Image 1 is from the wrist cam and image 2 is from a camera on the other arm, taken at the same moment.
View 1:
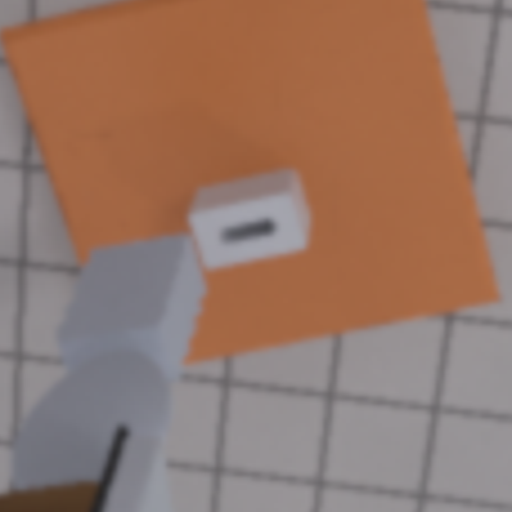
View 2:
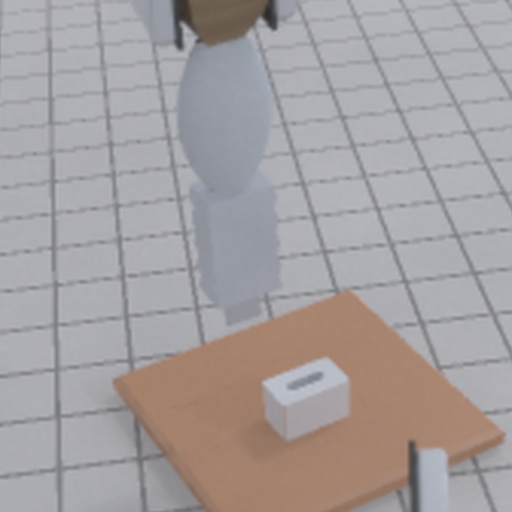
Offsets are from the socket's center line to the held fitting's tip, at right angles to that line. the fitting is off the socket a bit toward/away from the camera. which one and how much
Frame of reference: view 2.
away, 2.0 mm
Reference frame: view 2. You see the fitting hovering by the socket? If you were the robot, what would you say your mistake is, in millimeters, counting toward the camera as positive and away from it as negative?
-2.0 mm
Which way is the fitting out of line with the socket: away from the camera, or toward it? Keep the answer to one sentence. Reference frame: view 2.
It is out of line away from the camera.
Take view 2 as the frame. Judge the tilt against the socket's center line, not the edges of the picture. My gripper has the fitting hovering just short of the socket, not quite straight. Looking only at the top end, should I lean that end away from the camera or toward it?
Away from the camera.
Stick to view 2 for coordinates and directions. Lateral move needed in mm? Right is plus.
9.2 mm
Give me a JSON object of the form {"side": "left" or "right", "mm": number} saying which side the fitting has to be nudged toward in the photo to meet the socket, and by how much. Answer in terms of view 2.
{"side": "right", "mm": 9.2}
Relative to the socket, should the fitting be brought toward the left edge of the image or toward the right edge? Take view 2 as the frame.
It should be brought toward the right edge.
